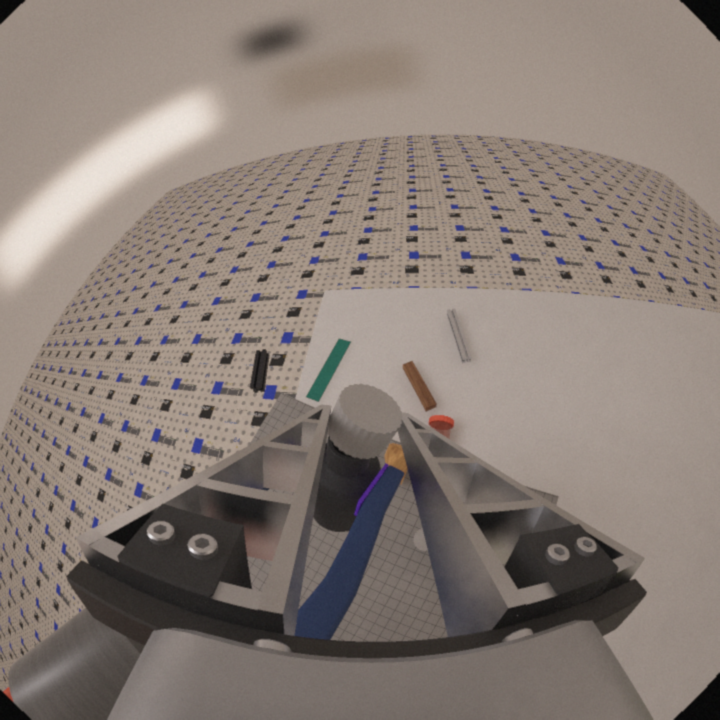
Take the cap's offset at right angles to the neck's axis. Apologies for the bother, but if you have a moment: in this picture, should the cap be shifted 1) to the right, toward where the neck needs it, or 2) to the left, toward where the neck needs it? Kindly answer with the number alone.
2

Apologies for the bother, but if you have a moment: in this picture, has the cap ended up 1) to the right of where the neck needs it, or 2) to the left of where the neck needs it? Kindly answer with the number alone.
1

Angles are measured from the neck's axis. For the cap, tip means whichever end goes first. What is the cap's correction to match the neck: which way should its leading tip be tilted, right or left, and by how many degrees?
Right, 13 degrees

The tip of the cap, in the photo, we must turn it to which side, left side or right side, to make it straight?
right

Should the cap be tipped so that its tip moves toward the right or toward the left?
Its tip should move toward the right.

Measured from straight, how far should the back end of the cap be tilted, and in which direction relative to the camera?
2°, toward the camera

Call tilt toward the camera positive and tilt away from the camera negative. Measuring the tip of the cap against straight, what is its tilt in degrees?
+2°

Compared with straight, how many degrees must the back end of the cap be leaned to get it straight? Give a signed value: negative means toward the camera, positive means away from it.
-2°

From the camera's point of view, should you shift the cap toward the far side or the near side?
The far side
